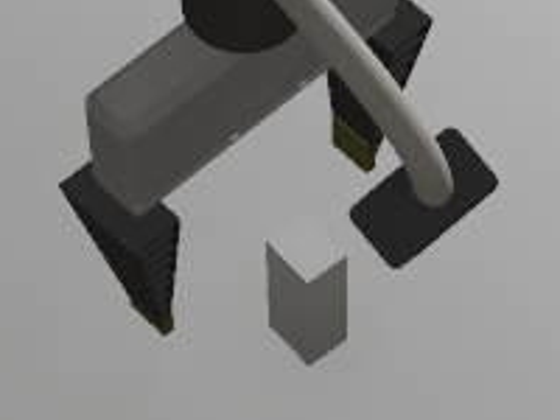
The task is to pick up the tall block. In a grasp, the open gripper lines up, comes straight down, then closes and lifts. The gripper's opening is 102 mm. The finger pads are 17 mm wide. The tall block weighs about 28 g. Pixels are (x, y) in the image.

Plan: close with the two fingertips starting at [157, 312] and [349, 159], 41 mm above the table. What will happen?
The fingers miss it, and close on air.
